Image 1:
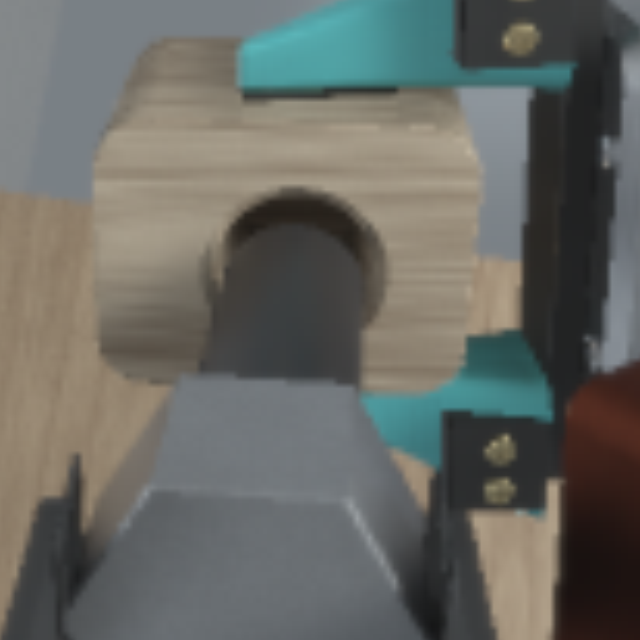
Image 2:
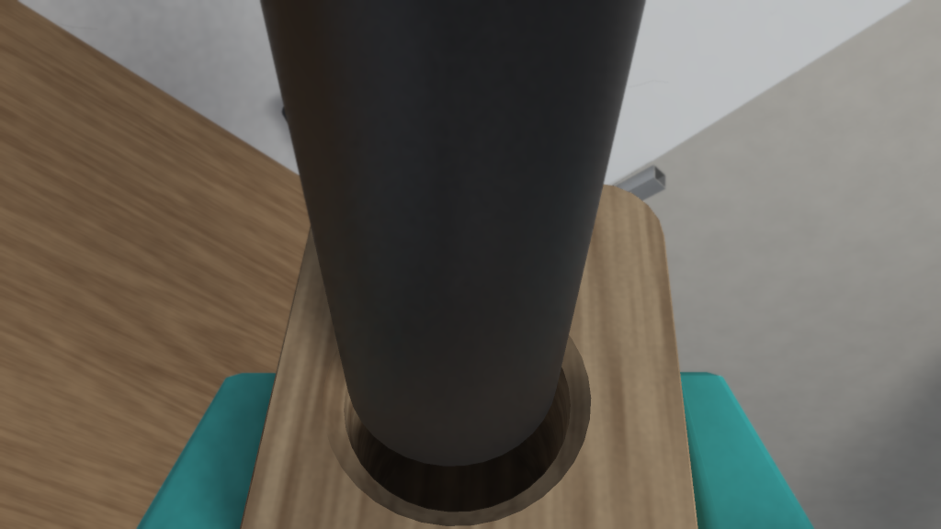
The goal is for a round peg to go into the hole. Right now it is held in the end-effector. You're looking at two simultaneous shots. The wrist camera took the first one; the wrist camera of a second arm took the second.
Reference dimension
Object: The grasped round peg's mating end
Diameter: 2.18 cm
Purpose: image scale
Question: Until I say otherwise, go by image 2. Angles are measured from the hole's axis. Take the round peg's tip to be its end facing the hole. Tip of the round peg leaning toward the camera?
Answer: Yes

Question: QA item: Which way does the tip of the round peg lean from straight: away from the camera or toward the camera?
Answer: The tip leans 2° toward the camera.

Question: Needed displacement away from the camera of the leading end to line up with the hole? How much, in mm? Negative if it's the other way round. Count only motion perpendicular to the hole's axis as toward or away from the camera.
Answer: 0

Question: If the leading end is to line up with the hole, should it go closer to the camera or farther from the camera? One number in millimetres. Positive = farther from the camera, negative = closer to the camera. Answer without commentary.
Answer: 0

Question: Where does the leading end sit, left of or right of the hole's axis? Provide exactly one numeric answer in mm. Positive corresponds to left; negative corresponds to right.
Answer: 0

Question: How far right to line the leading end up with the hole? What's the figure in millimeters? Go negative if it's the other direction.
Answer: 0

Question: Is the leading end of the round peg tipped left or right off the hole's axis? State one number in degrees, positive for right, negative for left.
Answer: -1

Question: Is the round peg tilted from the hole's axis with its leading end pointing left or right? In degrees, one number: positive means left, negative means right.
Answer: 1

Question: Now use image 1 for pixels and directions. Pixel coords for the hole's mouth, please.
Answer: [294, 275]

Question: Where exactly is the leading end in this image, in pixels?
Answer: [292, 291]

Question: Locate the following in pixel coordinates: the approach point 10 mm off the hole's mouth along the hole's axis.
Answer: [293, 301]

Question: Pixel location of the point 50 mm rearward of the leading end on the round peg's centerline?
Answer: [270, 448]

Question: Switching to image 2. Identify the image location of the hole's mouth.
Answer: [457, 390]

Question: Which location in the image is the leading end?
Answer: [452, 365]

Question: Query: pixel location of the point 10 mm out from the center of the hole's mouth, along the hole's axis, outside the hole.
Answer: [455, 345]

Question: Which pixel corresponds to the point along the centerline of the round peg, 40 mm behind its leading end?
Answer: [453, 36]

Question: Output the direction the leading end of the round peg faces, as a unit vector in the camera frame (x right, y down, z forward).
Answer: [-0.02, 0.61, 0.79]

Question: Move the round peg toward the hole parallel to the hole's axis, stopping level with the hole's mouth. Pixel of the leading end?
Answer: [453, 388]

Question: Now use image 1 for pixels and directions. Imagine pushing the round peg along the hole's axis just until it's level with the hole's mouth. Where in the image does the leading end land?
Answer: [293, 277]

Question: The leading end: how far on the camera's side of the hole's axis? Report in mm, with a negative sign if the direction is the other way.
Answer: 0
